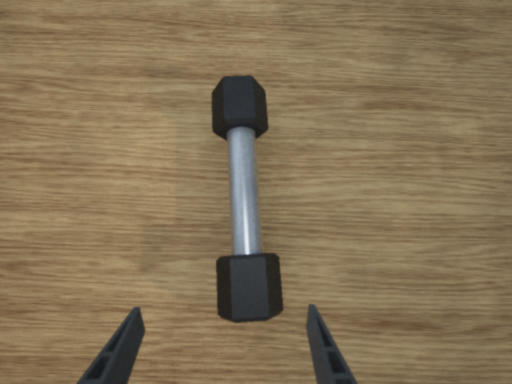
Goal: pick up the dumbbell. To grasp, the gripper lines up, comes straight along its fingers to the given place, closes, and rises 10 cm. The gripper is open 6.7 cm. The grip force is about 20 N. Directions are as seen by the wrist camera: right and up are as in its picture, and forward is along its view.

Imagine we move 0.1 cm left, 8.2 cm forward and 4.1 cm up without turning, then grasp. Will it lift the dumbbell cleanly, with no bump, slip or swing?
No

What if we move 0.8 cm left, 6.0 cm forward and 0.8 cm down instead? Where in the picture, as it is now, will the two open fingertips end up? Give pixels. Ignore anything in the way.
(168, 287) and (276, 285)

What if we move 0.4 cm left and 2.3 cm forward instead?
(153, 297) and (290, 295)

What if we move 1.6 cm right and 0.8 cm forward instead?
(187, 310) and (340, 308)

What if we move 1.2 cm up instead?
(142, 288) and (307, 286)

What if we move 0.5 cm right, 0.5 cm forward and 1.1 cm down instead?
(159, 340) and (316, 336)

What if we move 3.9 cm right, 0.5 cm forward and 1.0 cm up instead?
(239, 289) and (394, 287)

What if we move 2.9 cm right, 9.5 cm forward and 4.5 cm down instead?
(233, 321) and (321, 319)
